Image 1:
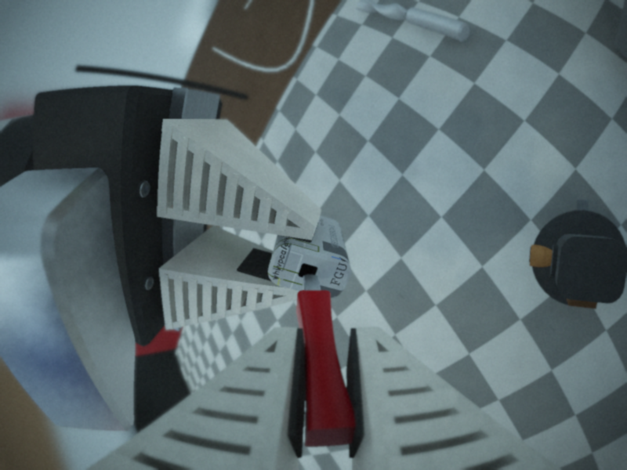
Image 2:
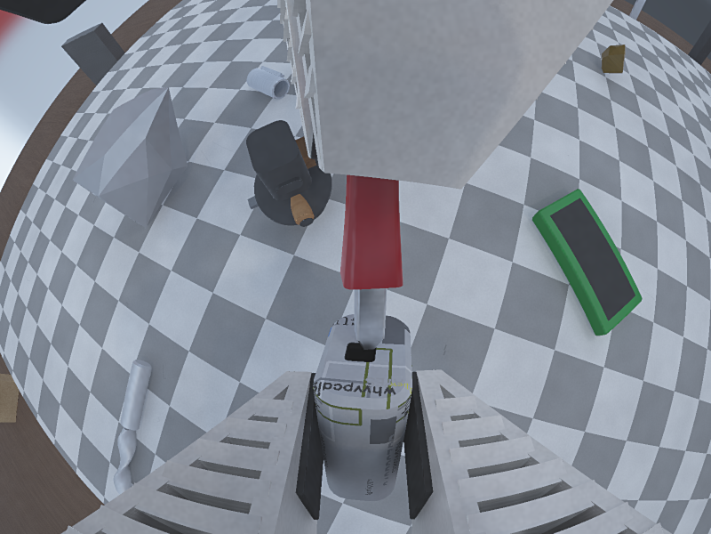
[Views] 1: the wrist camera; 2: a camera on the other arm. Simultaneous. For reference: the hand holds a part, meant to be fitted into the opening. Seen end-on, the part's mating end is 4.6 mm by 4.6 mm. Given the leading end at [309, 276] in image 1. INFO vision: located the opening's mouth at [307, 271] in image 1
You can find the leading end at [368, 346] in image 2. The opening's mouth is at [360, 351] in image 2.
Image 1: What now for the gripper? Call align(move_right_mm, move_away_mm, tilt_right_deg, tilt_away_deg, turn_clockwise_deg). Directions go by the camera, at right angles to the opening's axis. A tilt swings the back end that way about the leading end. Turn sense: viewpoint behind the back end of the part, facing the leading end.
align(-0.6, -1.5, -4, -1, 14)

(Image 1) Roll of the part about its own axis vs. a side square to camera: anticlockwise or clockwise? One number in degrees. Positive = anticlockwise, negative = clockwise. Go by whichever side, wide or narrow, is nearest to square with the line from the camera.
-10
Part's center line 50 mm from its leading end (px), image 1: [331, 437]
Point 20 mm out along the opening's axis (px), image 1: [307, 315]
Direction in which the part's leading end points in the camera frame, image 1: [-0.08, -0.43, 0.90]
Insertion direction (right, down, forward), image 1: [-0.01, -0.41, 0.91]
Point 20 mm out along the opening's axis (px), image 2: [361, 238]
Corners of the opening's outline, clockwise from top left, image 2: [348, 342], [376, 344], [374, 362], [344, 360]
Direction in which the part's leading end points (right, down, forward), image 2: [0.00, 0.95, 0.32]
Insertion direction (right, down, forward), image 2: [0.01, 0.92, 0.40]
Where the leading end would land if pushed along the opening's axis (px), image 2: [368, 348]
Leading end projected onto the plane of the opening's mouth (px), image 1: [309, 275]

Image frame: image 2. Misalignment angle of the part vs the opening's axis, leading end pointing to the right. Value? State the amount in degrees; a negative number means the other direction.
0

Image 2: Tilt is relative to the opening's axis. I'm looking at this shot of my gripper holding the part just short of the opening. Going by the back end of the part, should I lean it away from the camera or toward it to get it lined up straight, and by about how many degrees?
Toward the camera, 4°
